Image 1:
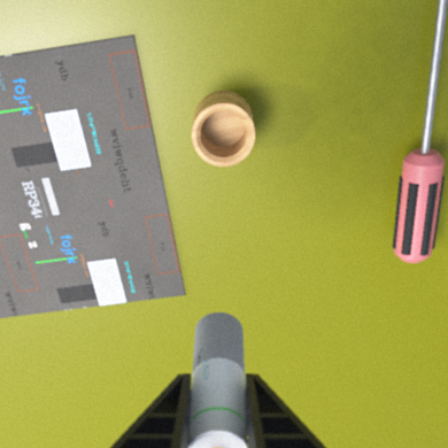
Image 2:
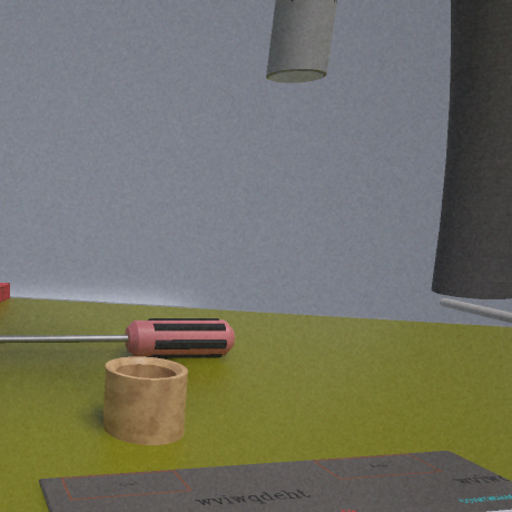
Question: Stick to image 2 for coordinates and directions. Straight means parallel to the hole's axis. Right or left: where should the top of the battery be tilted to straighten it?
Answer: left

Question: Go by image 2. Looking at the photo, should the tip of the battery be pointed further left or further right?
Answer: It should be pointed further right.

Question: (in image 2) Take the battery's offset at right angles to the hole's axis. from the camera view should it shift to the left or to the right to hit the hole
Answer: to the left

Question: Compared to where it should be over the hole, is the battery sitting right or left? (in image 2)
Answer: right

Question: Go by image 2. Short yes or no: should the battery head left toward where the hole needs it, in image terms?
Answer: Yes
